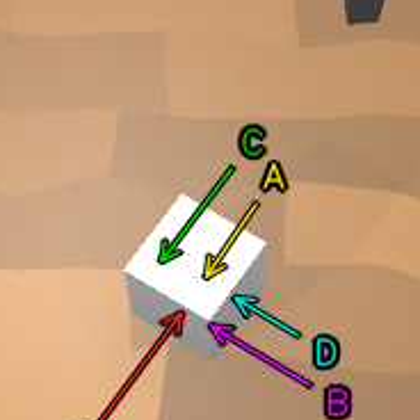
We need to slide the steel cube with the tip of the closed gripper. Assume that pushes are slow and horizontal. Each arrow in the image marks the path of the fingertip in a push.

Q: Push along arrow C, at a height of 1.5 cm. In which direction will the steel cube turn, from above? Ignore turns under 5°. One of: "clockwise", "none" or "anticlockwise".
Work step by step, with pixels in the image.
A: The push goes from (232, 168) to (161, 261).
In the image, it goes mostly down.
The center of mass is at (197, 278).
The push's line passes left of the center of mass.
Pushing down, left of the center of mass, turns it counterclockwise.
Answer: anticlockwise
